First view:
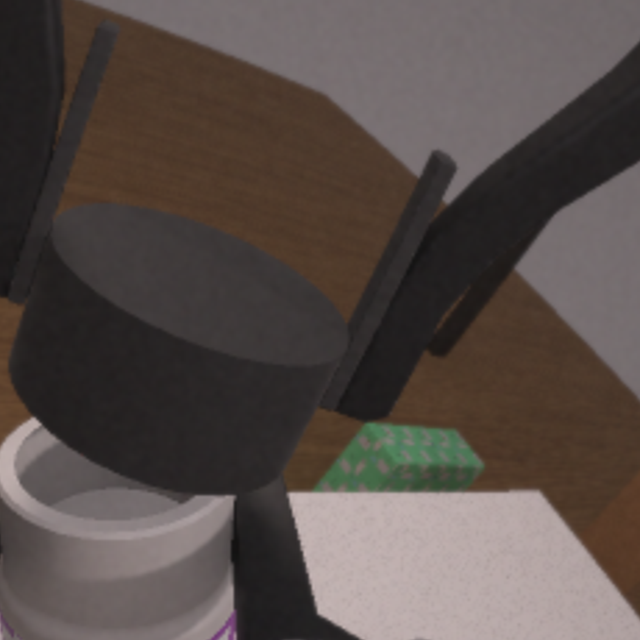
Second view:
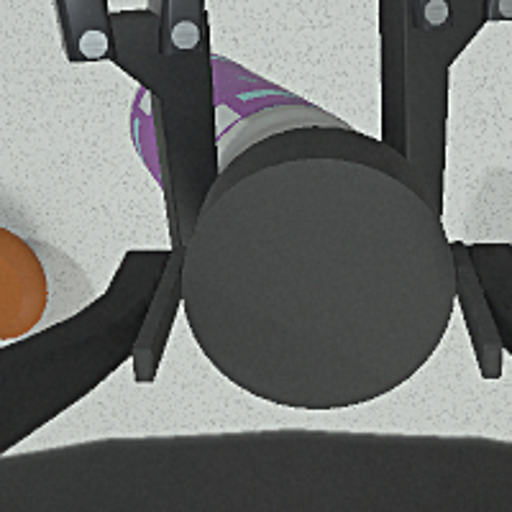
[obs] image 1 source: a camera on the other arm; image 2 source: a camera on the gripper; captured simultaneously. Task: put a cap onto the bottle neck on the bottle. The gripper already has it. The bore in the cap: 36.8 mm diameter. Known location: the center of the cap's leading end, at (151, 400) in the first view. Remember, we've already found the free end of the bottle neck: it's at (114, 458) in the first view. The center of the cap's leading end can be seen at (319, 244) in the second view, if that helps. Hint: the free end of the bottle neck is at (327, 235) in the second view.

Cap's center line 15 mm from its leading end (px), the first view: (192, 304)
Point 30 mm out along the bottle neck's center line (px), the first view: (111, 263)
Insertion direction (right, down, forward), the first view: [-0.01, 0.83, 0.56]
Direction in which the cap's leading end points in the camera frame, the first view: [-0.34, 0.79, 0.51]
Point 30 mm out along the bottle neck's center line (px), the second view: (395, 294)
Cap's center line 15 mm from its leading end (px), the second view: (318, 279)
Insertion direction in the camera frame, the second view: [-0.24, -0.13, 0.96]
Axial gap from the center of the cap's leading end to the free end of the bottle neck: 11 mm
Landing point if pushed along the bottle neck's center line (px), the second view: (297, 223)
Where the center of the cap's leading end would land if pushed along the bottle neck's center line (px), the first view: (151, 471)
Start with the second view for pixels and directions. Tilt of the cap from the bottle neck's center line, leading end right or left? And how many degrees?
Right, 19°
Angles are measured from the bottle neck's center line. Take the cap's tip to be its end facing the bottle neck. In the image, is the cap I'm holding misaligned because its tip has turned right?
Yes
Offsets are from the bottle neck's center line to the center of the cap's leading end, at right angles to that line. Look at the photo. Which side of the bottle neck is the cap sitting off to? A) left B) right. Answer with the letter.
A
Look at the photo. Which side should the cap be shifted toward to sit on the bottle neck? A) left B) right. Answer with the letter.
B
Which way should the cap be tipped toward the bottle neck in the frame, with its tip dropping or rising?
dropping
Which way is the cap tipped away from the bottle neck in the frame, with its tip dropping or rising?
rising
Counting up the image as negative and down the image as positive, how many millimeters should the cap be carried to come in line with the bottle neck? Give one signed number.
+3 mm
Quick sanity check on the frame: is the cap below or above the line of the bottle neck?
Above
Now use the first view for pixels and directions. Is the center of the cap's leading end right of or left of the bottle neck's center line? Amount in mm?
Right, 5 mm
